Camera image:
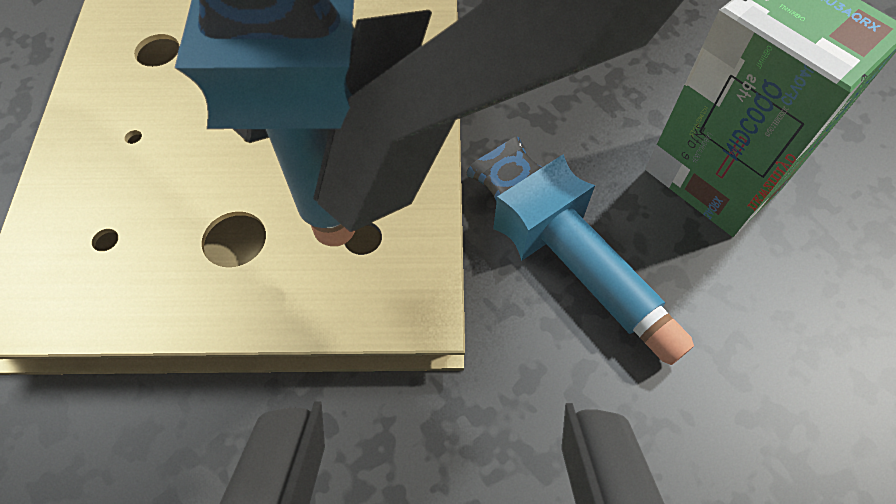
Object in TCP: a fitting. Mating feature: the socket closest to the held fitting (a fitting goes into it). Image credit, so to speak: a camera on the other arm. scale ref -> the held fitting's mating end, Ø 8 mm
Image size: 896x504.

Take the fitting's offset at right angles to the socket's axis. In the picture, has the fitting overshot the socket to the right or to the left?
It has overshot to the left.
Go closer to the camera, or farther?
Farther.
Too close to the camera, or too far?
Too close.
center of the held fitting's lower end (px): (335, 232)
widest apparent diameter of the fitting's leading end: 33 px
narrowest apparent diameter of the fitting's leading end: 28 px
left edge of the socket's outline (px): (344, 242)
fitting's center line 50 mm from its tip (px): (272, 29)
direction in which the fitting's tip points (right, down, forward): [0.00, 0.47, 0.88]
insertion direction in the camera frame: [0.00, 0.47, 0.88]
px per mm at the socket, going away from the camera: 3.9
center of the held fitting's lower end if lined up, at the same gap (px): (351, 190)
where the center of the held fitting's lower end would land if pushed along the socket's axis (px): (349, 276)
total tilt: 0°
